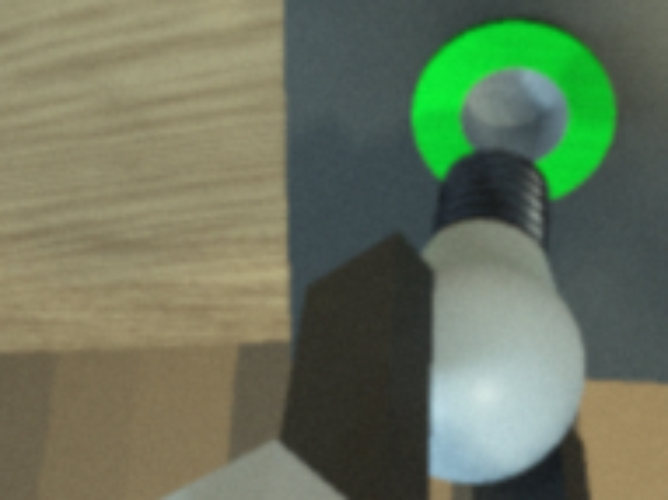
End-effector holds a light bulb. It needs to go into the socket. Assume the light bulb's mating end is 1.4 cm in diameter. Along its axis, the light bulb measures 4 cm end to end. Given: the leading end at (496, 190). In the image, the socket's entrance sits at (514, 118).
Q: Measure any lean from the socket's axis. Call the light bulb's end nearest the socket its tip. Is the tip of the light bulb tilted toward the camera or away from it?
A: toward

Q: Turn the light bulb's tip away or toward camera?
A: away

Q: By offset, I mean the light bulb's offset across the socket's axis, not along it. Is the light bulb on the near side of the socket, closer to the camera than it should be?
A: Yes

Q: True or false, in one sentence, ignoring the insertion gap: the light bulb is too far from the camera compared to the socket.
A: False, it is not too far from the camera.

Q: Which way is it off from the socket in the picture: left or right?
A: Left

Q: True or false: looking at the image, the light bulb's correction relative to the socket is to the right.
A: True

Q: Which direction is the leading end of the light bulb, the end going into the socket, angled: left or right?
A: right

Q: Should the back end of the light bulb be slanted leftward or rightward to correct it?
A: It should be slanted rightward.

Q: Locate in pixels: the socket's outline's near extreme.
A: (510, 68)

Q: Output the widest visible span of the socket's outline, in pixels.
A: 108 px

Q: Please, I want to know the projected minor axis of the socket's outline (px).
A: 97 px

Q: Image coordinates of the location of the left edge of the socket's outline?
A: (460, 123)

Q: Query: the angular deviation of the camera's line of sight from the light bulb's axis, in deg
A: 39.1°

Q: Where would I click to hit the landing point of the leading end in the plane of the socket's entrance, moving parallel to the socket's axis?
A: (490, 112)
